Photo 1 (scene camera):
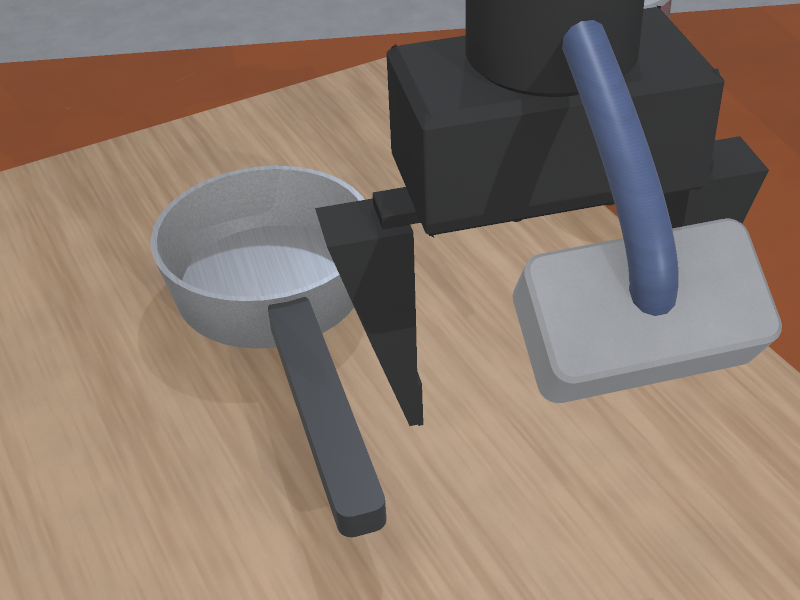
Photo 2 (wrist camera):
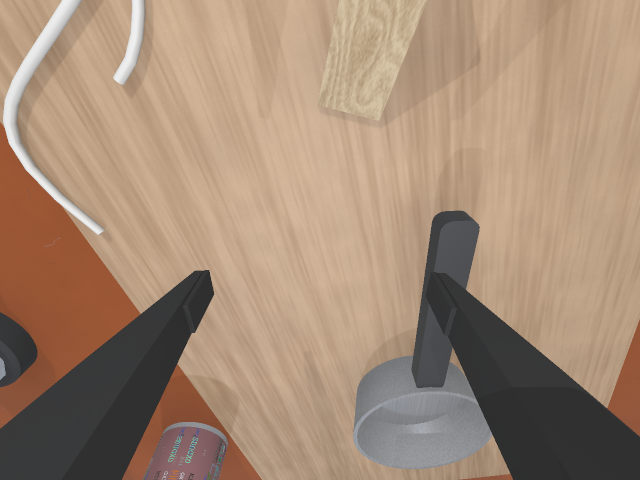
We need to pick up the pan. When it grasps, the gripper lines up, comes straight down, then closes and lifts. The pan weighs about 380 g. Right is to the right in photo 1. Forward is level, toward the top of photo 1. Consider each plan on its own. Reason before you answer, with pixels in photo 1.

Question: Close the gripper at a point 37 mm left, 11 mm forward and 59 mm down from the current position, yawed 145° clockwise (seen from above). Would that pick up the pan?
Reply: Open fingertips: (374, 532) and (510, 406)
Their height above the table: 16 mm
Way in: a finger hits the pan at (359, 497).
Answer: No

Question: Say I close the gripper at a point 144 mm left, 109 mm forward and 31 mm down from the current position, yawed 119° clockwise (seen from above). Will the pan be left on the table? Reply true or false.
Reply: Open fingertips: (193, 353) and (266, 232)
Their height above the table: 45 mm
Way in: clear.
Between the pads: nothing. They close 4 mm short of it.
Answer: true
